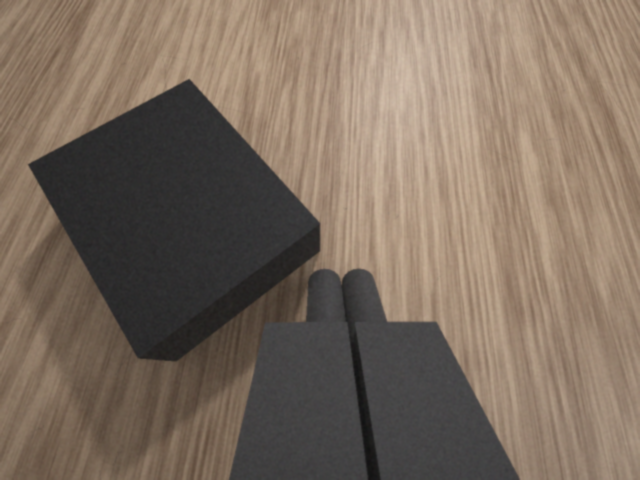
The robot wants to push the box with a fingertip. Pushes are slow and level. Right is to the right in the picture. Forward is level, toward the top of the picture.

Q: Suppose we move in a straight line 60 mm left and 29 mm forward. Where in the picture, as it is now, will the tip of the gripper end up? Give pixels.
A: (204, 224)

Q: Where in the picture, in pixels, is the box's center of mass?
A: (183, 210)

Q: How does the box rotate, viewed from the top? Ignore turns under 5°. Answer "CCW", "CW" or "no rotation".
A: no rotation
